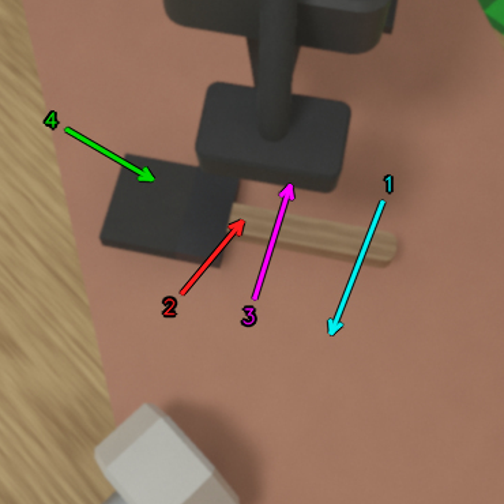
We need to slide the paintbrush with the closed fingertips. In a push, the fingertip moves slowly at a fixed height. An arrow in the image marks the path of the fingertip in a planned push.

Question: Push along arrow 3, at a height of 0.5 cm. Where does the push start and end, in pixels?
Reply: From (254, 298) to (289, 186)

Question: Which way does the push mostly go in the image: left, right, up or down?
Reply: up

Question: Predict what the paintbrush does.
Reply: It slides, and turns counterclockwise by about 30° (seen from above).
